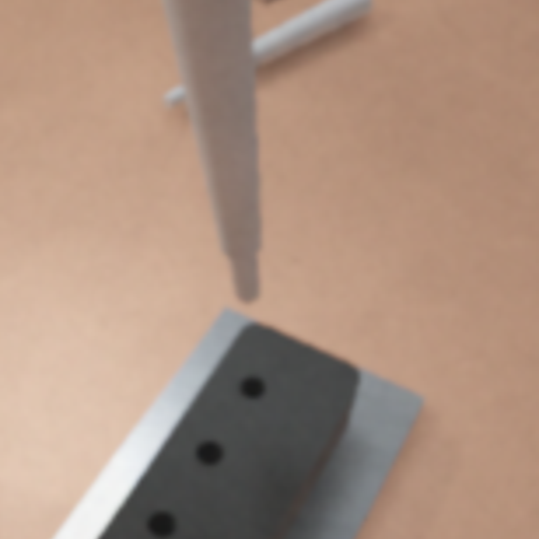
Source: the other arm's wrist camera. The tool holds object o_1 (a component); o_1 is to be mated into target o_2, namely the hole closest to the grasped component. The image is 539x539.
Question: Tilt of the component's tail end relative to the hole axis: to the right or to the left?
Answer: left
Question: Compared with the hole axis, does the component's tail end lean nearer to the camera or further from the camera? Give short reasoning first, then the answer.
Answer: If it were straight, the component would be seen about 40° from end-on
It's seen about 30° from end-on
Its tail end leans 40 - 30 = 10° nearer to the camera, so its tip points further from the camera
Final answer: nearer
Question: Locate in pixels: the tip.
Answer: (247, 292)
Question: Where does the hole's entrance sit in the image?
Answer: (252, 387)
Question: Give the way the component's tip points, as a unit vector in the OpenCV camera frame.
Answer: [0.12, 0.43, 0.89]
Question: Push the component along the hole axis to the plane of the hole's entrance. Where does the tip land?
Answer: (240, 396)
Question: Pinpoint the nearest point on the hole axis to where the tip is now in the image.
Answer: (261, 282)
